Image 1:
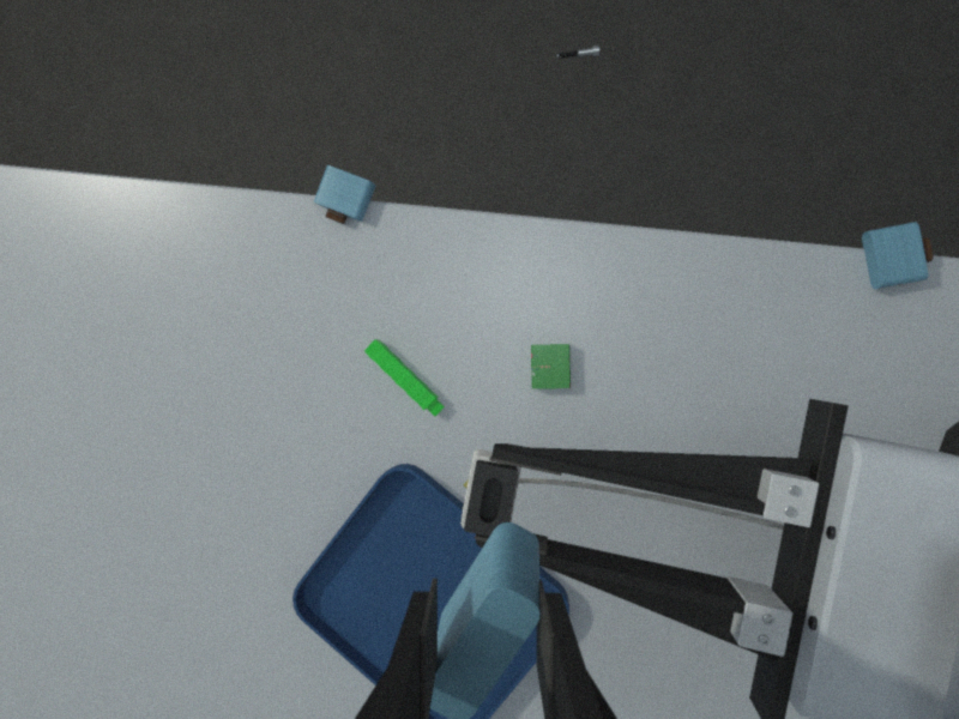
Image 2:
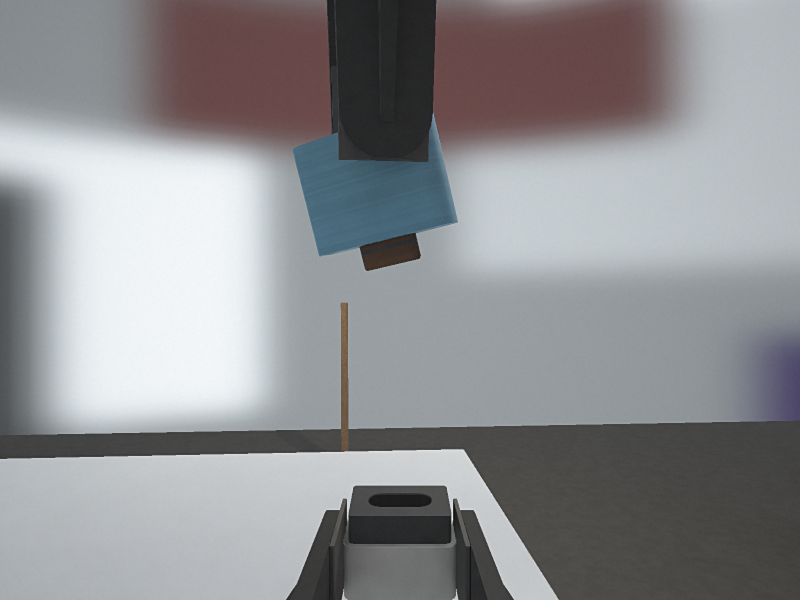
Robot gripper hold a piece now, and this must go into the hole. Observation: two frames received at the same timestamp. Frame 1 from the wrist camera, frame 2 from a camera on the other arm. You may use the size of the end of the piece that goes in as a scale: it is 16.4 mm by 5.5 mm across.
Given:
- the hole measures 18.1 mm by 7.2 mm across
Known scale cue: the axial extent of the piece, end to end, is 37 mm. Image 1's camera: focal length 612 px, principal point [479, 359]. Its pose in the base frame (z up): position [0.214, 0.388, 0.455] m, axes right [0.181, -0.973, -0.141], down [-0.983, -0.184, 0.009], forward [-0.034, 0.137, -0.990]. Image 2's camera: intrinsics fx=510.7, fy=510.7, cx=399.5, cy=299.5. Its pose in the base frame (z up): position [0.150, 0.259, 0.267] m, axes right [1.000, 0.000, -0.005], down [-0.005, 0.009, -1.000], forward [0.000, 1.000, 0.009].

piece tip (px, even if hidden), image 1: [490, 567]
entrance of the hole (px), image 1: [491, 501]
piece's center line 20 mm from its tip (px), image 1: [485, 611]
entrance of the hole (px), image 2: [400, 499]
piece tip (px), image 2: [393, 264]
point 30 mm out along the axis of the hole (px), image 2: [400, 399]
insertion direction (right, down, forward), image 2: [0.00, 0.99, 0.12]
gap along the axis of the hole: 68 mm
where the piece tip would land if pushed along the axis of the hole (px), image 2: [393, 499]
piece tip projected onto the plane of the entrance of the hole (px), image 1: [490, 505]

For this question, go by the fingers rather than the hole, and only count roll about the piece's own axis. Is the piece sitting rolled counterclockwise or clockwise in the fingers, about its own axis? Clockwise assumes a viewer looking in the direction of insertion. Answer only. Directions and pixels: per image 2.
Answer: clockwise

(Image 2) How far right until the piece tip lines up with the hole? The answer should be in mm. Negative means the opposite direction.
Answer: 2

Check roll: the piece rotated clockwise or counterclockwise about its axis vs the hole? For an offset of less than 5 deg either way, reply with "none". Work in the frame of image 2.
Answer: clockwise

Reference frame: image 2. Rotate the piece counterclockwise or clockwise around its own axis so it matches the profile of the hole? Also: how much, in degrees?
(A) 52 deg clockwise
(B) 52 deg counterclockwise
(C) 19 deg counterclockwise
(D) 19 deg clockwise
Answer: C

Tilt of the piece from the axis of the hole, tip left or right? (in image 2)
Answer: right

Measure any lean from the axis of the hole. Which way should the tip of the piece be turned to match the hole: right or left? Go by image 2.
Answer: Left

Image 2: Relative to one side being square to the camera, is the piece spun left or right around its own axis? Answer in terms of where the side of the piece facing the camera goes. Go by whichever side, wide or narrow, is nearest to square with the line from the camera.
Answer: left

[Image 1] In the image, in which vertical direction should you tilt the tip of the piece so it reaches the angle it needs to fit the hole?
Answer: Down

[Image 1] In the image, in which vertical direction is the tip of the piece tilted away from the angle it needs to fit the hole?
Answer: Up
